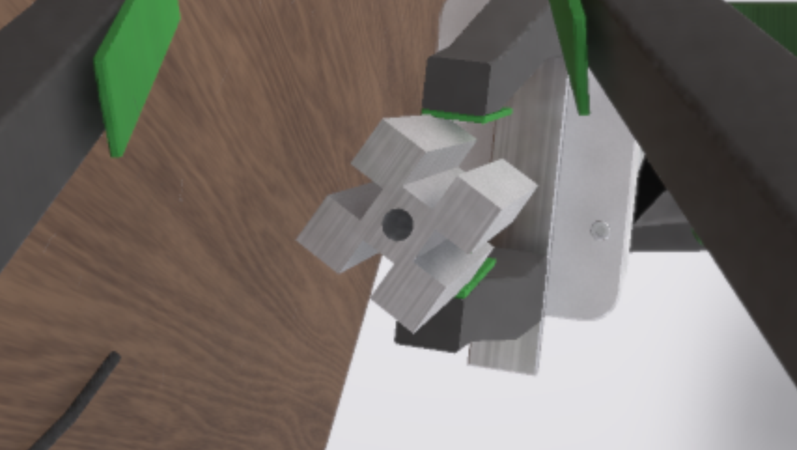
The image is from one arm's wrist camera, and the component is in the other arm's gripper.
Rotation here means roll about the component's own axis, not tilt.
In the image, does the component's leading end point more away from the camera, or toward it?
toward
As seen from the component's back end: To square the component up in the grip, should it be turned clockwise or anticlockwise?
clockwise
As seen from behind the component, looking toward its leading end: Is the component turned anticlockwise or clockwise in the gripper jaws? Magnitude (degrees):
29 degrees anticlockwise
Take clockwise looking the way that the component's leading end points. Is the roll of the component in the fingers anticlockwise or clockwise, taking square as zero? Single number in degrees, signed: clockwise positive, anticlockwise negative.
-29
